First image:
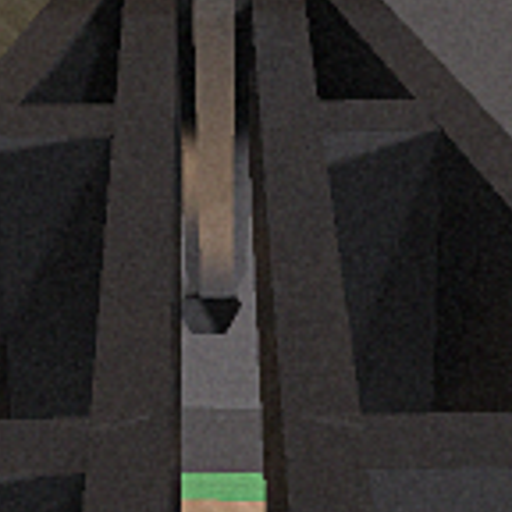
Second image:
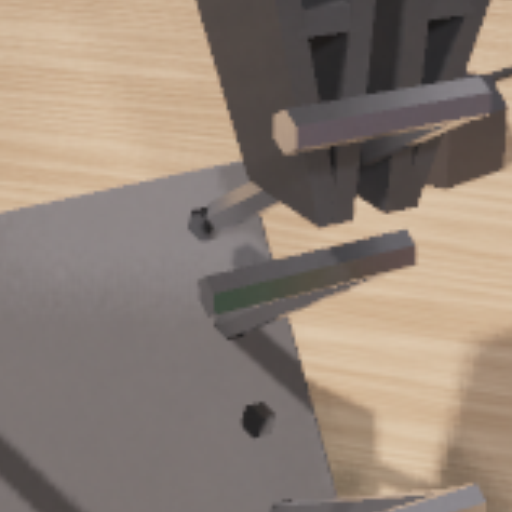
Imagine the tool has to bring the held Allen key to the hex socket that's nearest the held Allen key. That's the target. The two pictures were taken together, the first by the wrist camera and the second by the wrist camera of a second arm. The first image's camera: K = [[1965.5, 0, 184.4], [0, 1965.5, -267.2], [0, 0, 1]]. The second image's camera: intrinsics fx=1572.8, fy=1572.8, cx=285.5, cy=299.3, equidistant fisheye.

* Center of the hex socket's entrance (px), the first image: (208, 304)
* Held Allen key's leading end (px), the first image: (216, 272)
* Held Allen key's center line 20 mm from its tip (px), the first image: (215, 169)
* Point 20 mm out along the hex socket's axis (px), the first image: (236, 214)
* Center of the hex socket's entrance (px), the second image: (205, 224)
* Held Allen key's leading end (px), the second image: (220, 215)
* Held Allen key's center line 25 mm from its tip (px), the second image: (298, 177)
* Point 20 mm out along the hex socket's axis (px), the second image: (247, 196)
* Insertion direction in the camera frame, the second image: [-0.34, 0.15, 0.93]
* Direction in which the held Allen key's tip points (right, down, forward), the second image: [-0.45, 0.15, 0.88]
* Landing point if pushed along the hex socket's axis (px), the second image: (206, 224)
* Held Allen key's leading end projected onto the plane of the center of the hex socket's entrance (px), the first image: (206, 302)
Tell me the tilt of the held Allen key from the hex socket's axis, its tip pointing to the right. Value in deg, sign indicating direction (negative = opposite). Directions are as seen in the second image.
-7
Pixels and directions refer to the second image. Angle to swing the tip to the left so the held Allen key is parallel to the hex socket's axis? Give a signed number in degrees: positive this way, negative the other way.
-7
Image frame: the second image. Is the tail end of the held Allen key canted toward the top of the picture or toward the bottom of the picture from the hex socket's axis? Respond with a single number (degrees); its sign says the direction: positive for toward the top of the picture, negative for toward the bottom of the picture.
1
